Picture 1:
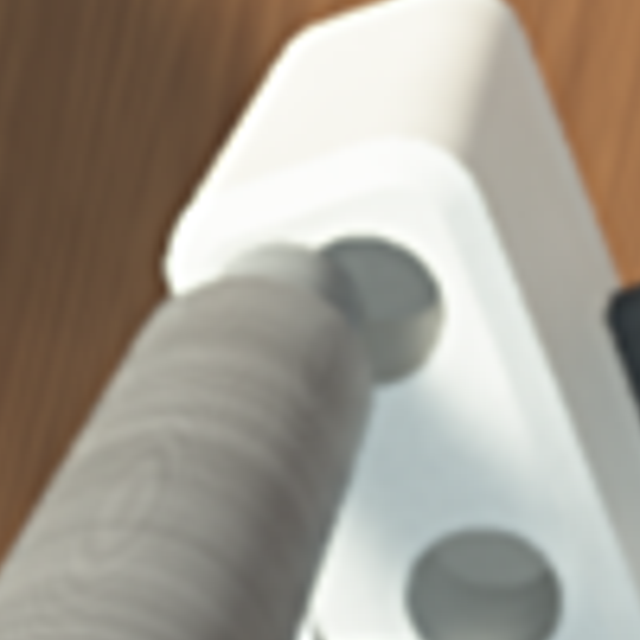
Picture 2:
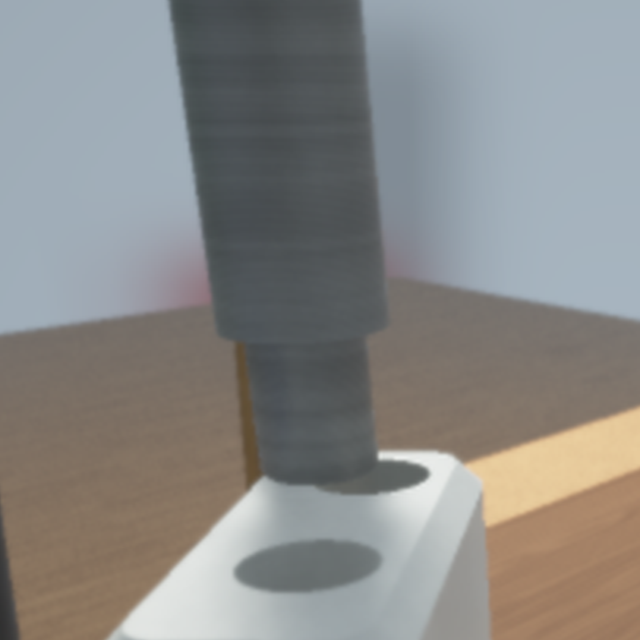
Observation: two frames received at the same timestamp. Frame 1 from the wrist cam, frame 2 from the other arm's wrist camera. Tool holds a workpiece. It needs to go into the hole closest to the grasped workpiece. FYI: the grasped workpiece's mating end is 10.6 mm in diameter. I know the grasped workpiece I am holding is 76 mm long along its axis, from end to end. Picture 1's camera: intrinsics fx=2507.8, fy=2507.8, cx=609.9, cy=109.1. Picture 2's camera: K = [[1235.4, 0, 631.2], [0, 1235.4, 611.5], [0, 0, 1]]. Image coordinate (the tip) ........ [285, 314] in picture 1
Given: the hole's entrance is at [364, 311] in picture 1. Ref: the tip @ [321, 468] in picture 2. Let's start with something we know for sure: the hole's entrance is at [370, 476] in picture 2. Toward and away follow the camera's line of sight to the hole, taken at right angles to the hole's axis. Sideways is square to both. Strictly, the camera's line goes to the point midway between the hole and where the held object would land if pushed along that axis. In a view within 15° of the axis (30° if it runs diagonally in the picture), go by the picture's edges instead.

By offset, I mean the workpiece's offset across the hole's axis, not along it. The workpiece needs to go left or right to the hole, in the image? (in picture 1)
Right
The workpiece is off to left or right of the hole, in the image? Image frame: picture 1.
Left
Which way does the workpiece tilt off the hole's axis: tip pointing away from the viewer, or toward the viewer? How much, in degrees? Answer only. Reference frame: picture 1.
0 degrees
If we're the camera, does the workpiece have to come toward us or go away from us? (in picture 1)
toward us
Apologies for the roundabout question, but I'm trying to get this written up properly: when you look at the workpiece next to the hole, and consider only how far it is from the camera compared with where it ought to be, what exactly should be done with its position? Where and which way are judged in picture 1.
Move it closer to the camera
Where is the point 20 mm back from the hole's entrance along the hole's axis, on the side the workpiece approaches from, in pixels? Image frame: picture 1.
[323, 431]
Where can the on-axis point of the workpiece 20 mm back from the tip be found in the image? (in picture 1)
[231, 435]
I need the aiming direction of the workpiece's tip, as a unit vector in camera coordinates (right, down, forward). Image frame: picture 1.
[0.03, -0.27, 0.96]
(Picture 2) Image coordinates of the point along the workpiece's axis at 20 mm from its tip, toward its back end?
[295, 244]
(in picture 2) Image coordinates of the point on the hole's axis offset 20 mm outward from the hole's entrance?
[350, 249]
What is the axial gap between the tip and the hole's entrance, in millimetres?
0
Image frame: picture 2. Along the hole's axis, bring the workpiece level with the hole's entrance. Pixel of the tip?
[321, 470]
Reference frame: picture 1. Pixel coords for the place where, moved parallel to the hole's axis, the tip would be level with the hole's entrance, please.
[286, 313]
